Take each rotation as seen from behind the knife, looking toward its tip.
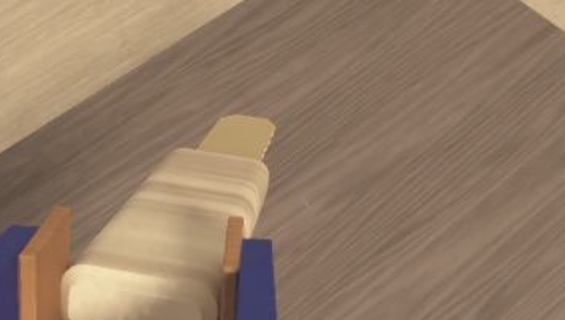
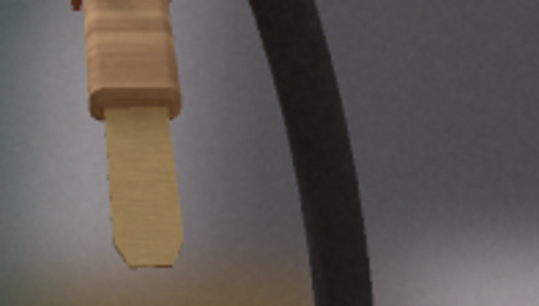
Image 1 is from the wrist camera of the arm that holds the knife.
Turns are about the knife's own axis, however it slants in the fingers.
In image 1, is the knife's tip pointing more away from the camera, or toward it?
Away
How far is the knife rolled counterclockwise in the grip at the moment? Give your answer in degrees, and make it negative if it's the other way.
-4
